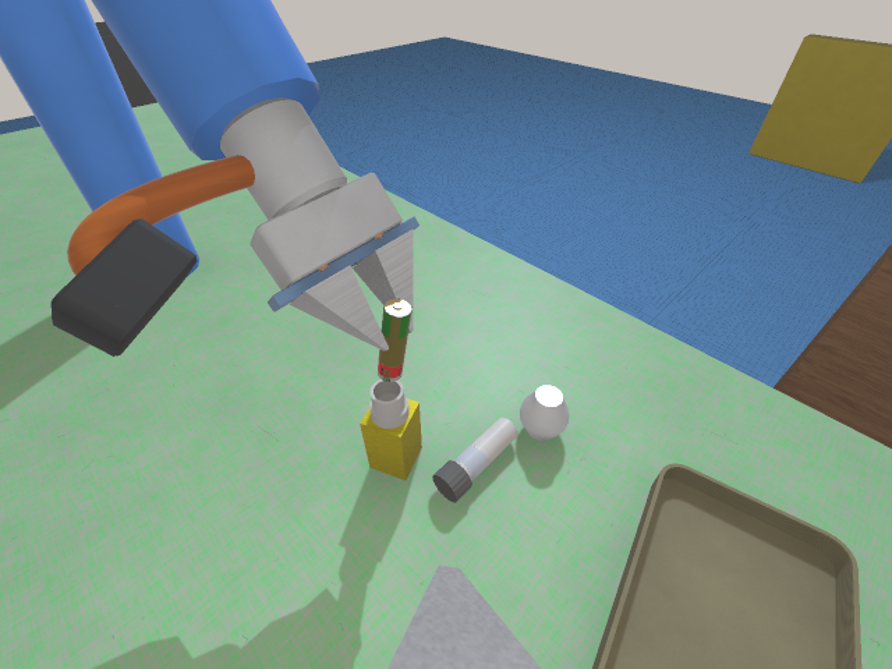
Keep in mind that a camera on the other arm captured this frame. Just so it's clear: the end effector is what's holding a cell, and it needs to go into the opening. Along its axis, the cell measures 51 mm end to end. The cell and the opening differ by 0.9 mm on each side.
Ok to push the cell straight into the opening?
No. Swing the cell's top 9 deg to the left, pivoting on its tip. Shift the cell 2.9 mm to the left and 2.5 mm toward the viewer. Then guide it straight in.
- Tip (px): x=389, y=373
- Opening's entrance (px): x=387, y=390
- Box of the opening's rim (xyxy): [373, 380, 400, 401]
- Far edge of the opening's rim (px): x=385, y=380
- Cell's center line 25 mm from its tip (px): x=393, y=342
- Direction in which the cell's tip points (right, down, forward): [-0.17, 0.72, 0.67]
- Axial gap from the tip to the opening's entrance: 12.2 mm
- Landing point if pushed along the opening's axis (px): x=391, y=386
